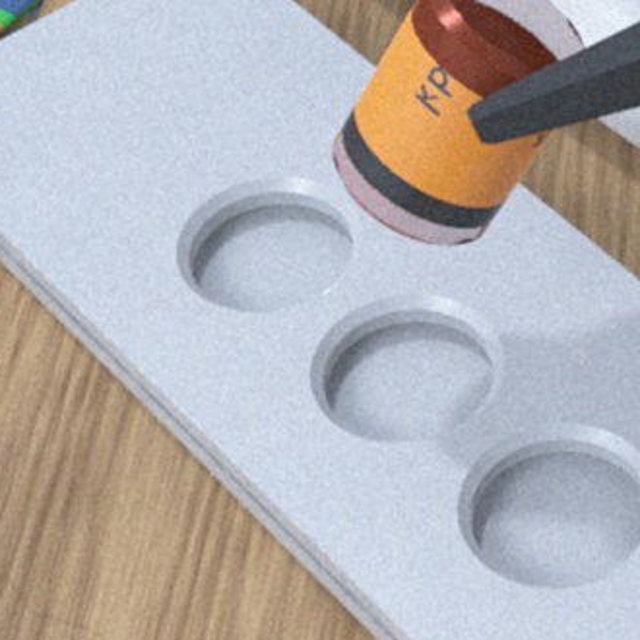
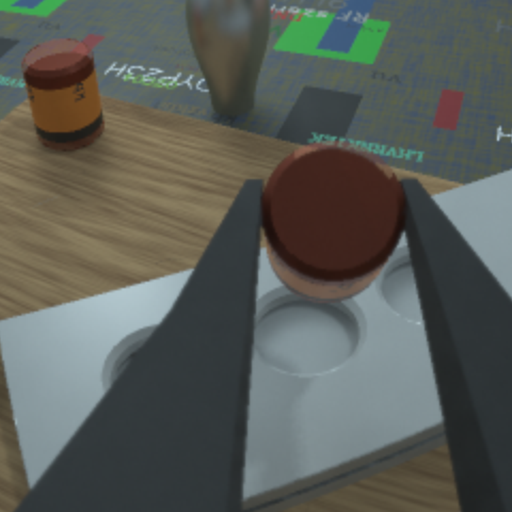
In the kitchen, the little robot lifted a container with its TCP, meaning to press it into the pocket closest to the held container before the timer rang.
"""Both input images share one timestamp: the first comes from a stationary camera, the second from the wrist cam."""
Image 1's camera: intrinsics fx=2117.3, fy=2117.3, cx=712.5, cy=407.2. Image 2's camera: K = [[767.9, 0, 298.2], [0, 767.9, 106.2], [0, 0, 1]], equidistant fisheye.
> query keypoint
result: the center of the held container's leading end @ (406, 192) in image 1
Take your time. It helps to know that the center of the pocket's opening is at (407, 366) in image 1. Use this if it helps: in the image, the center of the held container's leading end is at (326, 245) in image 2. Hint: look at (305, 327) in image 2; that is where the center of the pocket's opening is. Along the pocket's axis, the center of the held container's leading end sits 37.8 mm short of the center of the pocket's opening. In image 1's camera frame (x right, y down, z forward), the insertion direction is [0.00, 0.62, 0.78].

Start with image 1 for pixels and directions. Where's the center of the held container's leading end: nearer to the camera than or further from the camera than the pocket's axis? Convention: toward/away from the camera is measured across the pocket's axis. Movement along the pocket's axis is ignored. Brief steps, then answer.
Image 1: leading end at (406, 192), pocket at (407, 366)
Image 2: leading end at (326, 245), pocket at (305, 327)
Let g be the gap along the axis, d the offset away from image 1's camera, and s the offset to the right in image 1
s ≈ 4.9 mm
In image 1 it looks 28.5 mm out along the axis: 0.65 g + 0.76 d - 0.01 s = 28.5
In image 2 it looks 4.8 mm across the axis (right is positive): 0.99 d - 0.12 s = 4.8
Solving: g = 37.6 mm, d = 5.4 mm
So: Further
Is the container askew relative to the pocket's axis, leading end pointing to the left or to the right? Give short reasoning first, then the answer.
Leading end at (406, 192)
30 mm back along its center line: (492, 55)
If it were straight, that would be at (384, 56)
The difference has a component of 107.7 px to the right
At about 6.41 px/mm, that's 107.7 / 6.41 = 16.8 mm
Its top leans asin(16.8 / 30) = 34° that way, so its leading end points to the left
So: Left
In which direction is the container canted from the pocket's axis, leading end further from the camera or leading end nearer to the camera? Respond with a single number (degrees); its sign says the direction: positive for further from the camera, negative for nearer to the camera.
-6
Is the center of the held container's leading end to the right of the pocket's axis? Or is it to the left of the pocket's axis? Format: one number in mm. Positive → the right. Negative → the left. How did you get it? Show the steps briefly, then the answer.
Leading end at (406, 192), pocket at (407, 366)
Gap along the axis ≈ 37.8 mm
Pushed straight in, it lands at (430, 339)
Its miss has a component of 27.7 px to the right
Scale that way ≈ 5.64 px/mm
Offset = 27.7 / 5.64 = 4.9 mm
So: 4.9
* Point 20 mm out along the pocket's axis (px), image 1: (393, 292)
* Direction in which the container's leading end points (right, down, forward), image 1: [-0.53, 0.67, 0.52]
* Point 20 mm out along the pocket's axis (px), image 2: (306, 278)
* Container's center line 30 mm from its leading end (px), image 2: (332, 216)
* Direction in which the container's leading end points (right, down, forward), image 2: [-0.01, 0.37, 0.93]
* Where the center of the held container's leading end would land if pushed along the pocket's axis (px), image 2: (323, 342)
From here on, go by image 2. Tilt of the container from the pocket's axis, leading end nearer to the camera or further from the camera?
Further
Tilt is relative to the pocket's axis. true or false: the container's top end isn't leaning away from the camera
true
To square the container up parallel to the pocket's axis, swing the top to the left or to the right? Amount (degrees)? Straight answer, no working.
Left, 1 deg
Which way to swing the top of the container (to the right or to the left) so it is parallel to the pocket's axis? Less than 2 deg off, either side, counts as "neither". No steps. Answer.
neither
